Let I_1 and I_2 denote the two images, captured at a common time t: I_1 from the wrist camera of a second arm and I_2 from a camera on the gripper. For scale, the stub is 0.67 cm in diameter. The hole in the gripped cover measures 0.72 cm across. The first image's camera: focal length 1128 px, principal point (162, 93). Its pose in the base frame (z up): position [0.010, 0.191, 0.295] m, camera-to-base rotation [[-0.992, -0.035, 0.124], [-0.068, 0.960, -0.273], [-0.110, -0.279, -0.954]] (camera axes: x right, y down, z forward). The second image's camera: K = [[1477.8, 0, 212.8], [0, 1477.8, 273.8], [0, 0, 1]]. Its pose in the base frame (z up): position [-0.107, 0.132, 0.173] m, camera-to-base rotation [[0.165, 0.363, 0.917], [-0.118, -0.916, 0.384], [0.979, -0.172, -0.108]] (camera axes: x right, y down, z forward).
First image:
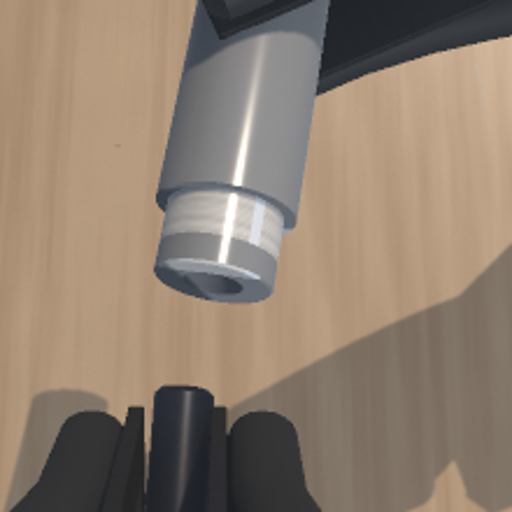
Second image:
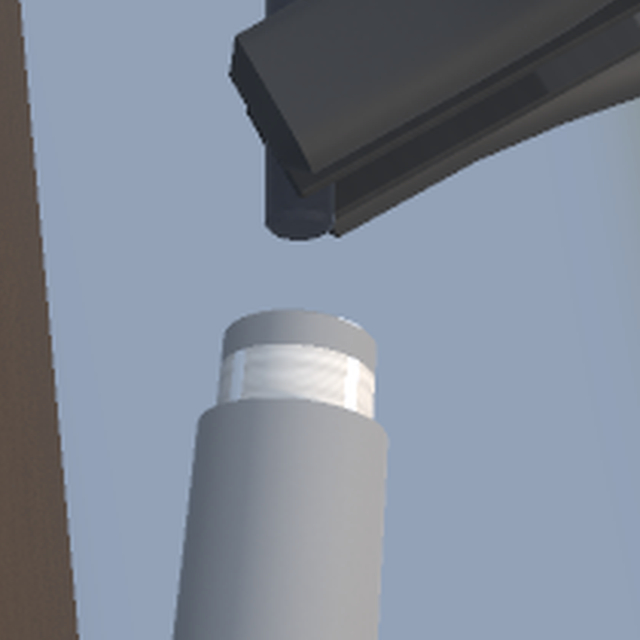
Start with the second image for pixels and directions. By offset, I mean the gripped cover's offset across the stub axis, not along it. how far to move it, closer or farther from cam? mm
farther, 2.3 mm
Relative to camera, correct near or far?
Far
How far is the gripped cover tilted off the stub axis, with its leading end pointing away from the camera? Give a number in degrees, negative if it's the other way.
5
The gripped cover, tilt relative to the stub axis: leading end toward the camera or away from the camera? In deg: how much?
Away, 5°
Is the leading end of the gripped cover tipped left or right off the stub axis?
Right
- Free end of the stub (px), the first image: (184, 389)
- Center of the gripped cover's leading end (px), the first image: (212, 283)
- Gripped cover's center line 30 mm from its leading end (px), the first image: (252, 58)
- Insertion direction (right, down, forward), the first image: [-0.08, 0.91, -0.40]
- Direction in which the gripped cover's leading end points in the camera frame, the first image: [-0.19, 0.87, -0.45]
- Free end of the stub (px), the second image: (299, 229)
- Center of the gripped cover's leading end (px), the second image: (299, 341)
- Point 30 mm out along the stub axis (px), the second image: (300, 543)
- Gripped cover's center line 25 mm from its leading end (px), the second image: (276, 614)
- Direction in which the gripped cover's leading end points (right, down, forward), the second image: [0.10, -0.89, 0.45]
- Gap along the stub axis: 12.0 mm
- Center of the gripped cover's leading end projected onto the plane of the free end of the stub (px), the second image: (299, 220)
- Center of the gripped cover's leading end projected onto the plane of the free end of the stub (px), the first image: (205, 390)
